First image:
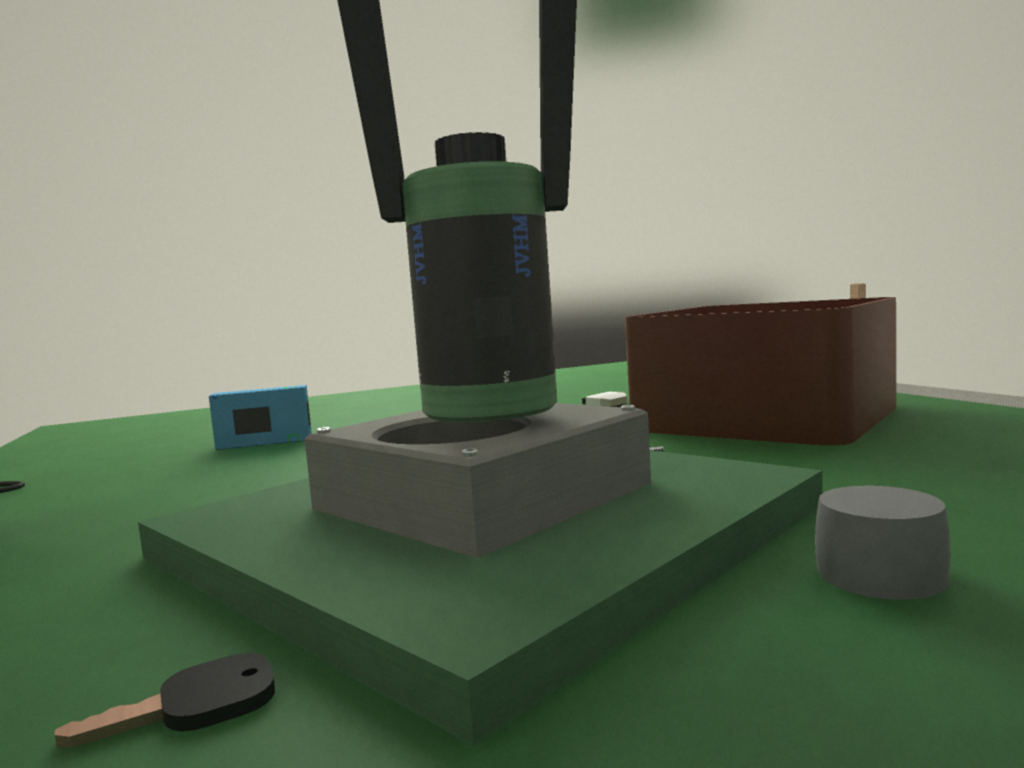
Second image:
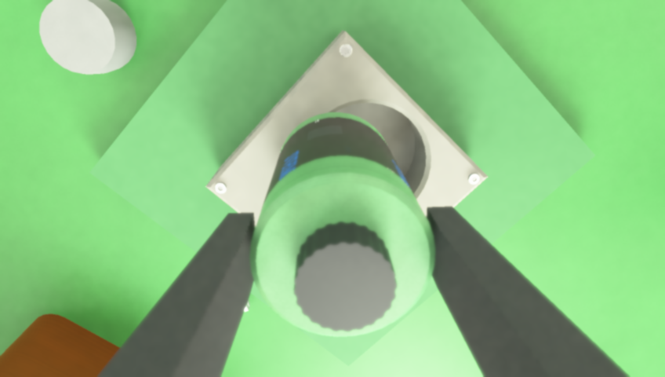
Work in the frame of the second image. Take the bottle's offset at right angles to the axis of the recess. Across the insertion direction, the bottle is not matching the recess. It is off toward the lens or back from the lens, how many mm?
Toward the lens, 3.4 mm.
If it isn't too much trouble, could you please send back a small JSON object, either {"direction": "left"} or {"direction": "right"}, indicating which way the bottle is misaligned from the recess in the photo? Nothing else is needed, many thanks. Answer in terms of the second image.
{"direction": "left"}
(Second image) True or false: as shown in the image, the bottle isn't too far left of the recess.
False
